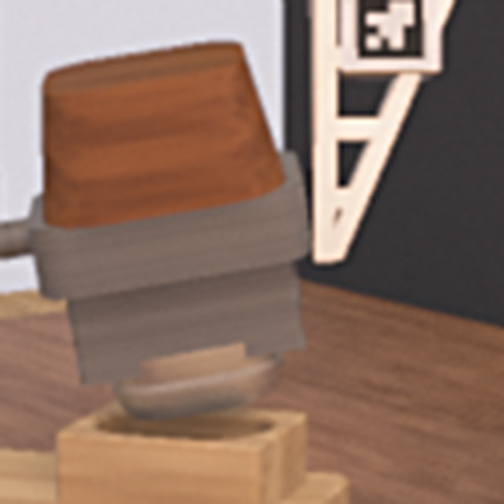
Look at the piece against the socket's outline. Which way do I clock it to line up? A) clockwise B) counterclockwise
A
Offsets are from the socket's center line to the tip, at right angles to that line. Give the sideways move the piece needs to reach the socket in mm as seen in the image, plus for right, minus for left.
-3 mm
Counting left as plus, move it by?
3 mm
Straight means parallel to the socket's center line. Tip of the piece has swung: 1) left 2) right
2
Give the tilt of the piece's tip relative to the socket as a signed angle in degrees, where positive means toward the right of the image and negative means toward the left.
+9°
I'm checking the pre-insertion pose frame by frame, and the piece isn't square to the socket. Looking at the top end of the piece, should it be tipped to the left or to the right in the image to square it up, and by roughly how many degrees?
To the right, about 9°
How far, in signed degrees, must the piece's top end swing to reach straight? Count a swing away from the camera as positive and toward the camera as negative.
+6°
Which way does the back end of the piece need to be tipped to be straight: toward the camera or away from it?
The back end needs to be tipped away from the camera.
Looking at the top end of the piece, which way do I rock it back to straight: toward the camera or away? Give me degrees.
Away from the camera, 6°
